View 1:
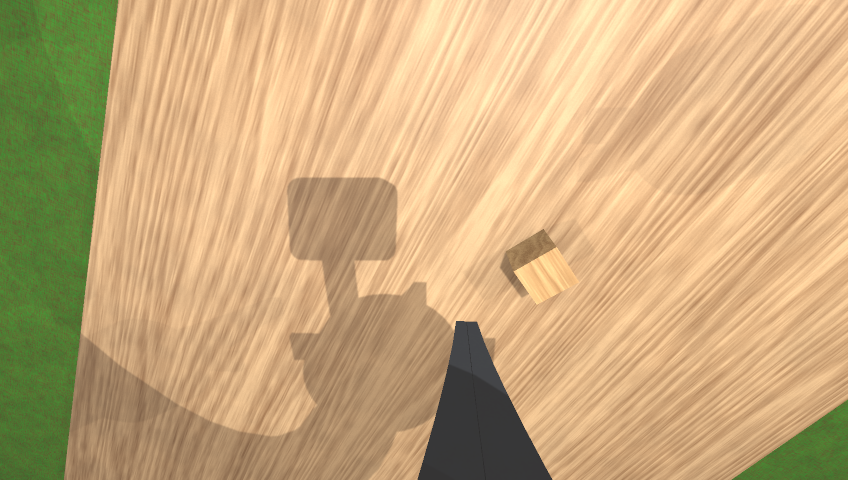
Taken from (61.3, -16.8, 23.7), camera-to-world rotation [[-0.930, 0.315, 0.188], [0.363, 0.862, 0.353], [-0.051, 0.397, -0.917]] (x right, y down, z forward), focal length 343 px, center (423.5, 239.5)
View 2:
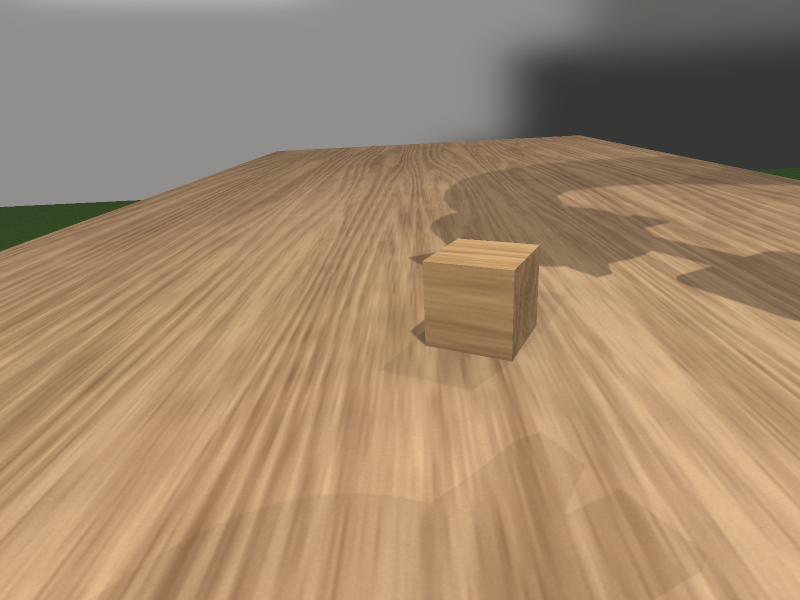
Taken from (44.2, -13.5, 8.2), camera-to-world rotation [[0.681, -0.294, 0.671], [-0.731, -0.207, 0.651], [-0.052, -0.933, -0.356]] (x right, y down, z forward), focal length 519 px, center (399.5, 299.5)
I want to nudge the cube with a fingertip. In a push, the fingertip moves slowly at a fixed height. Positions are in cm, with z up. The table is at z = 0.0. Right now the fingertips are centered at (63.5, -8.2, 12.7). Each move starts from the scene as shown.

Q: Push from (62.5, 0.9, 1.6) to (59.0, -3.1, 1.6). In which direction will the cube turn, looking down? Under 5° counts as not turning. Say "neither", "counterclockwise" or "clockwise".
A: counterclockwise

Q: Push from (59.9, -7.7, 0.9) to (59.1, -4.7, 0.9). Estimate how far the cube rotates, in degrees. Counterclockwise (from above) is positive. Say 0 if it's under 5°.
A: 0

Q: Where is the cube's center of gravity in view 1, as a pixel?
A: (540, 265)

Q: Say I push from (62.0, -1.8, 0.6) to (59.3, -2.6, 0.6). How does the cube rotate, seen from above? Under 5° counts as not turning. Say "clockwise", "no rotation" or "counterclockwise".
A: counterclockwise

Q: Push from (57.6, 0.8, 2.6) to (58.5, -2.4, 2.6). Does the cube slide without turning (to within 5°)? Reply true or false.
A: true

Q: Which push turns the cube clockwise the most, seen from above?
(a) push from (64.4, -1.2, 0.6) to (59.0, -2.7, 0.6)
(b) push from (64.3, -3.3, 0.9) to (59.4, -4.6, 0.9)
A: (b)
